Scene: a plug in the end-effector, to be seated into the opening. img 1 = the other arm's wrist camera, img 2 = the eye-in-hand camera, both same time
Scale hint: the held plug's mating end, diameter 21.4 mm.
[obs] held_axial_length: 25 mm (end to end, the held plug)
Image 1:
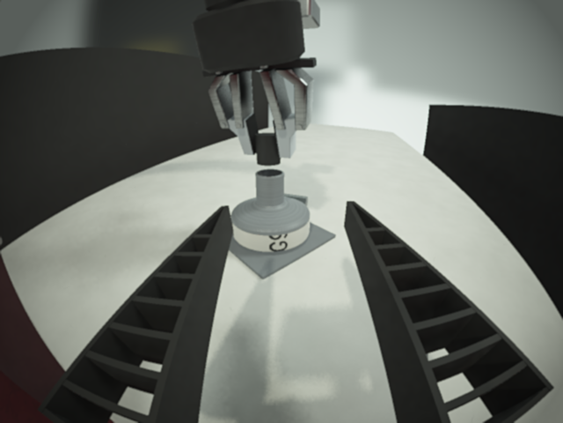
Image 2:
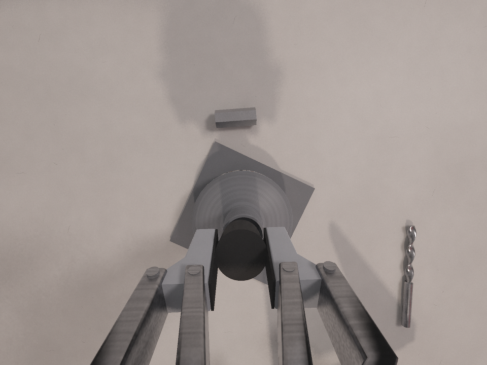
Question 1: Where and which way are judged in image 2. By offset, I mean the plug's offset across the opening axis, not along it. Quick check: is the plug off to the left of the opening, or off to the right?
It's off to the left.
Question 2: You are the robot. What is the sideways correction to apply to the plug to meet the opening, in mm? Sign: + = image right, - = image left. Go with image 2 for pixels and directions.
+1 mm
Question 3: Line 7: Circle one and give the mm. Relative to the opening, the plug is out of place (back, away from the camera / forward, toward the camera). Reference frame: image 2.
Forward, toward the camera, 1 mm
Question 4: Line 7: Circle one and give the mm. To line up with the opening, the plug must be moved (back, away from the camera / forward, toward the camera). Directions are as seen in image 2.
Back, away from the camera, 1 mm
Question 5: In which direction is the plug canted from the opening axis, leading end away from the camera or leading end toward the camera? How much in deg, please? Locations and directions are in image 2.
away, 1 degree
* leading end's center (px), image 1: (268, 163)
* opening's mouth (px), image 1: (269, 172)
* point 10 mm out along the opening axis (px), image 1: (269, 161)
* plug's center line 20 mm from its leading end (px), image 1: (268, 139)
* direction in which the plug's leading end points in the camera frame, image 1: [-0.02, 0.90, 0.43]
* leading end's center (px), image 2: (240, 238)
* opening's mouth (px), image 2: (243, 236)
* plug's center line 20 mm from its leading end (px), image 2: (241, 251)
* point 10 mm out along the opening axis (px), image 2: (243, 241)
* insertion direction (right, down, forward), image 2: [-0.02, -0.07, 1.00]
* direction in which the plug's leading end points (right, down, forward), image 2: [-0.02, -0.06, 1.00]
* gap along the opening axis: 8 mm
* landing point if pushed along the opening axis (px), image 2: (240, 234)
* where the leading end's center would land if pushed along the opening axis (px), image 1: (268, 172)
